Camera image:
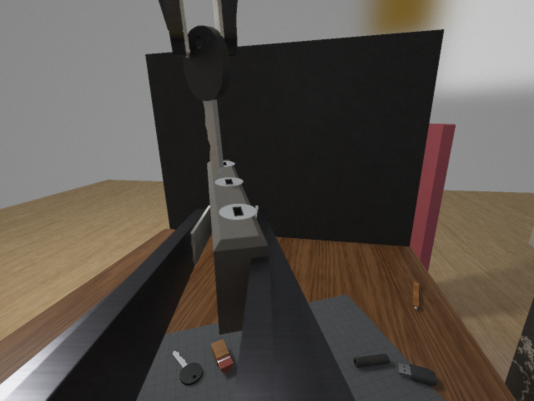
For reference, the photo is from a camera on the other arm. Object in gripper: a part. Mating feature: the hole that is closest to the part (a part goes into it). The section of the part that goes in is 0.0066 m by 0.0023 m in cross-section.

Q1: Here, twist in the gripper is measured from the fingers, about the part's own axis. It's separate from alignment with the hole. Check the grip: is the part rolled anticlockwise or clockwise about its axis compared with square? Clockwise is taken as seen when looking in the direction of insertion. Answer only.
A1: Anticlockwise

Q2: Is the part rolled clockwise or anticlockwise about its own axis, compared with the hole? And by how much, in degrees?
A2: Hard to tell from this view: somewhere between 15° anticlockwise and 46° anticlockwise. I'd look again from closer, or from another side.
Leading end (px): (217, 173)
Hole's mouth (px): (229, 181)
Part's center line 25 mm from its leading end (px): (210, 113)
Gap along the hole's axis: 4.0 mm
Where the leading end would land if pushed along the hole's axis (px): (218, 181)
